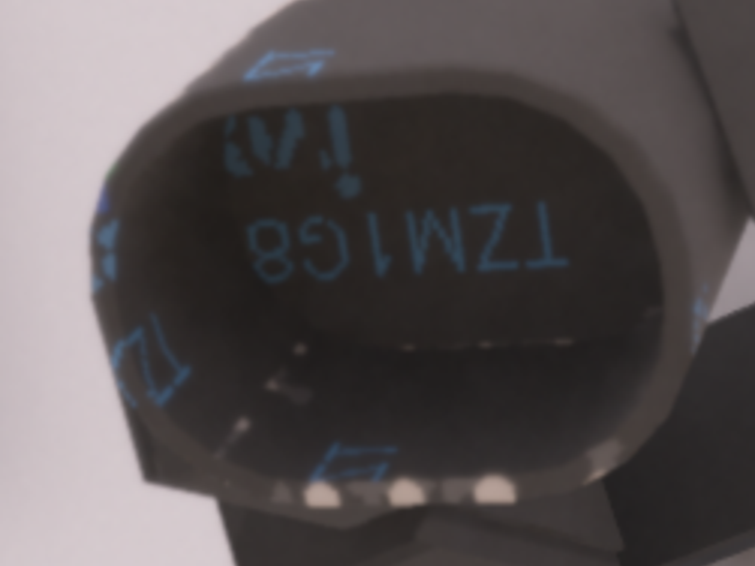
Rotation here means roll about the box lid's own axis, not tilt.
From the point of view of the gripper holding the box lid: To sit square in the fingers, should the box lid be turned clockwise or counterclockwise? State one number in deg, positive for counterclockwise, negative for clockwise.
-20
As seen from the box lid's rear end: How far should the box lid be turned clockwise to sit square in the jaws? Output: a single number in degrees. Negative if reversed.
20
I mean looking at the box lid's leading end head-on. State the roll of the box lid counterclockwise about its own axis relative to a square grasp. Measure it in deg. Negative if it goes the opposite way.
-20
